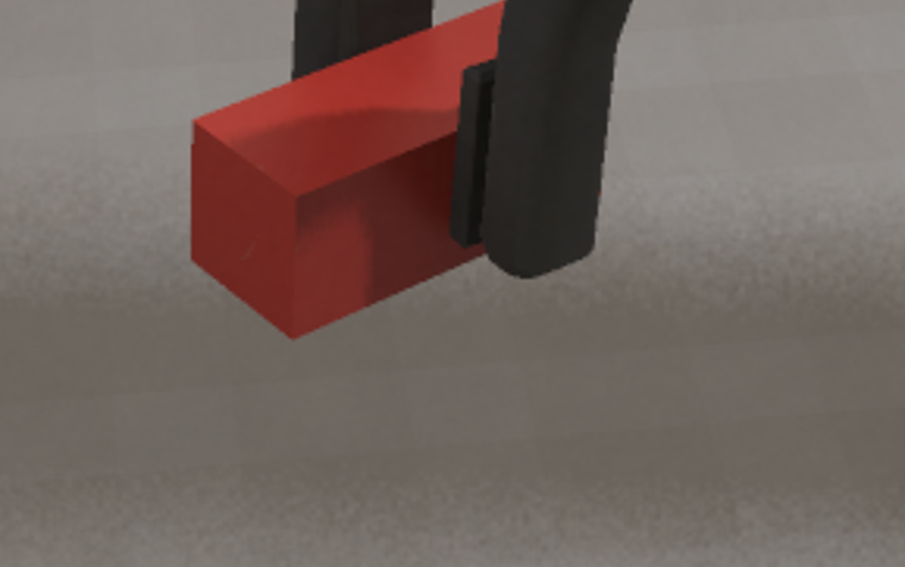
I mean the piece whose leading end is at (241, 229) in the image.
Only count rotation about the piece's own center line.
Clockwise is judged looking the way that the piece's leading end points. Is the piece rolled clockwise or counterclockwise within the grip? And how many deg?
0 deg
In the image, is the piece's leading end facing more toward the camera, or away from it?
toward
